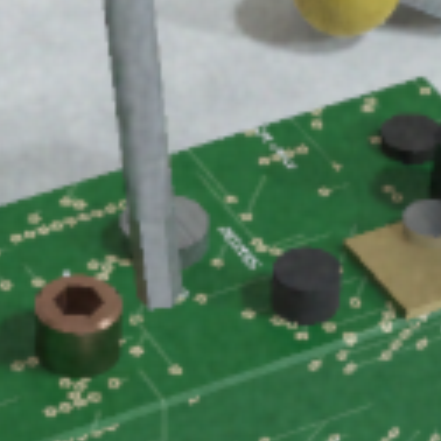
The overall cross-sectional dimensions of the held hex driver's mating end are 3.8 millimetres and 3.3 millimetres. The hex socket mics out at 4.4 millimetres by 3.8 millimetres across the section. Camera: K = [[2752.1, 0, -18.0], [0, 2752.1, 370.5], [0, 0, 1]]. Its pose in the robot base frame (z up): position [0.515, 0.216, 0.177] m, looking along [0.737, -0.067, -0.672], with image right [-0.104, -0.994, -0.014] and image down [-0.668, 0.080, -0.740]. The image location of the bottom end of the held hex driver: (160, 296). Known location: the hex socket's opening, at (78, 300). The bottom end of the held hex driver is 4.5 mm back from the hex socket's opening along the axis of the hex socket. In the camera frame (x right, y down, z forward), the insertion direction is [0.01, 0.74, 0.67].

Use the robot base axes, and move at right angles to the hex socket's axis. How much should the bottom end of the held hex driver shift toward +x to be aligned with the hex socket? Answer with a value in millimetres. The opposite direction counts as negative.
+5.5
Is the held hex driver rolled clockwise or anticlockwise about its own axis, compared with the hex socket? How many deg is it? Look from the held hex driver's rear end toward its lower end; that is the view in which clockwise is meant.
Unclear from this view: probably between 20 degrees clockwise and 9 degrees anticlockwise. A closer look or another angle would help.
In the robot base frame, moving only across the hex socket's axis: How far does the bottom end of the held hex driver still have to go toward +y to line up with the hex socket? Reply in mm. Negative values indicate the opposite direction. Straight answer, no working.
+6.0
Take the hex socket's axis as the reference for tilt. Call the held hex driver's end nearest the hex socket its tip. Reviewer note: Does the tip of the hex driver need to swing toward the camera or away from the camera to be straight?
The tip needs to swing 4° toward the camera.
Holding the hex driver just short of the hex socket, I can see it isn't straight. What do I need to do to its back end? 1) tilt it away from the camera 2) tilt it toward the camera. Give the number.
1
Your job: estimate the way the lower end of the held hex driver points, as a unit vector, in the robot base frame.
[0.06, -0.11, -0.99]
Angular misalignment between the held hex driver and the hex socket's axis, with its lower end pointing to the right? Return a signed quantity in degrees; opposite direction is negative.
+6
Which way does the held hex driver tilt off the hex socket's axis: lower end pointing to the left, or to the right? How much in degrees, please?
right, 6 degrees
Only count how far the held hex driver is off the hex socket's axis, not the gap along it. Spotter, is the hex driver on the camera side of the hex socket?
Yes
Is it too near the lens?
Yes
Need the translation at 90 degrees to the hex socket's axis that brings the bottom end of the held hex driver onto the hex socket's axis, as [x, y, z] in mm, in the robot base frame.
[5.5, 6.0, 0.0]
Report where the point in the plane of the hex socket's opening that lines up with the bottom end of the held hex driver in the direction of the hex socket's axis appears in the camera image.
(158, 337)
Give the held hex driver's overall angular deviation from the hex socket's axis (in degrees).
7 degrees
